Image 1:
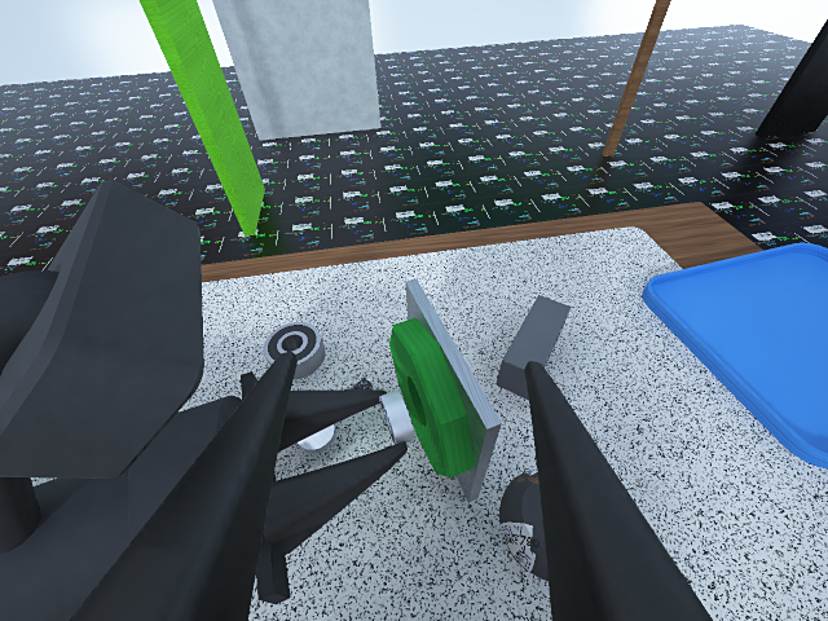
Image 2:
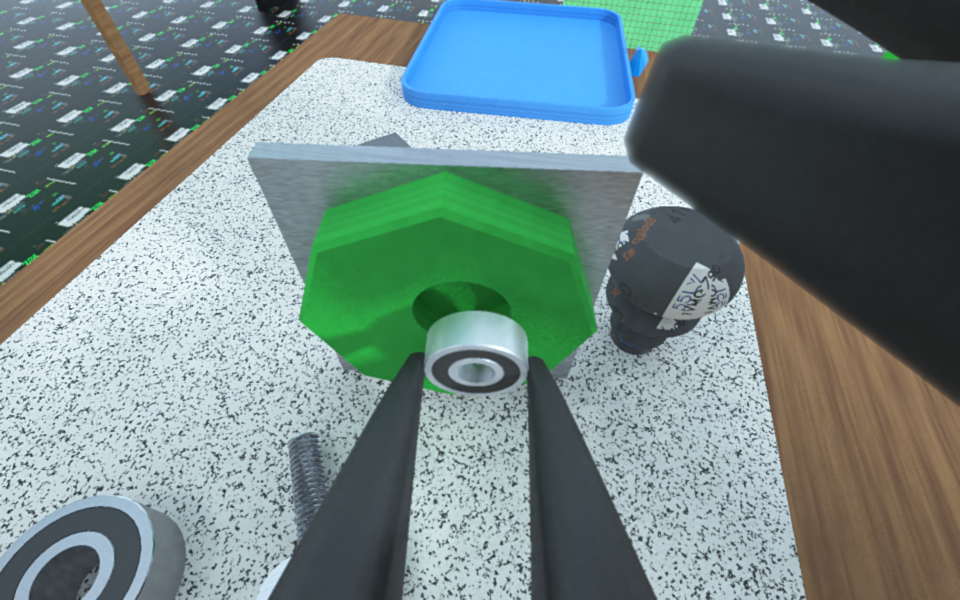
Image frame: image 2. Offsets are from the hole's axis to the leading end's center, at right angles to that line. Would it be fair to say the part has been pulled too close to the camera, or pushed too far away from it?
pushed
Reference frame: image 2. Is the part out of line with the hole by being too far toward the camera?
No
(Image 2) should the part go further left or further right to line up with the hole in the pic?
further left
